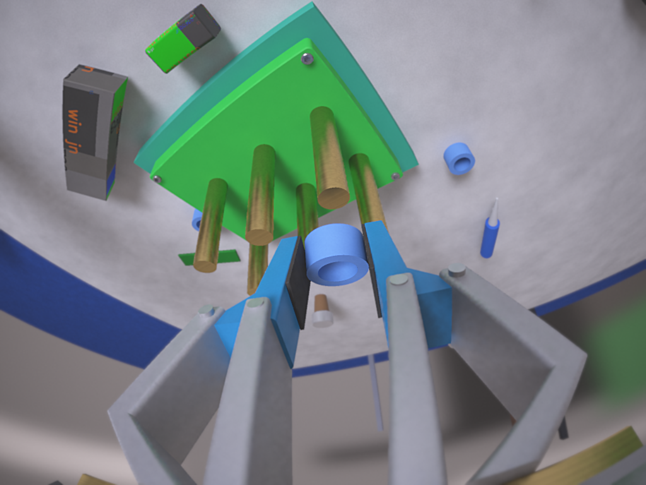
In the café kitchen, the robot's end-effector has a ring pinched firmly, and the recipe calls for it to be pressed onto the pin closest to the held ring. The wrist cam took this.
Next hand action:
Move the ring 2.3 mm to the right and 4.4 mm toward the viewer. Then guide it straight on.

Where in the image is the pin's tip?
[333, 198]

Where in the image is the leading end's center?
[334, 241]

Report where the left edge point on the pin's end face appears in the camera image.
[317, 200]

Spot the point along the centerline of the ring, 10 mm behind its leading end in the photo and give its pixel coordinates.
[336, 262]

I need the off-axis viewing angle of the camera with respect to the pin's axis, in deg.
48°

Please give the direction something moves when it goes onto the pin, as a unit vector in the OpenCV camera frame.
[-0.08, -0.82, 0.57]

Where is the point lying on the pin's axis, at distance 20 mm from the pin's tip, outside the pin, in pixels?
[339, 235]

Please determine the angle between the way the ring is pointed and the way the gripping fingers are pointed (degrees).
32°

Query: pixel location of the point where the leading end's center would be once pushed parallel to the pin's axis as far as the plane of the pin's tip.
[329, 206]

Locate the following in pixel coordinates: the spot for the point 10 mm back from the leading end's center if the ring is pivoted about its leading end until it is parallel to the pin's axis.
[336, 262]

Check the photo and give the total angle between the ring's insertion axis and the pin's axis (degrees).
0°
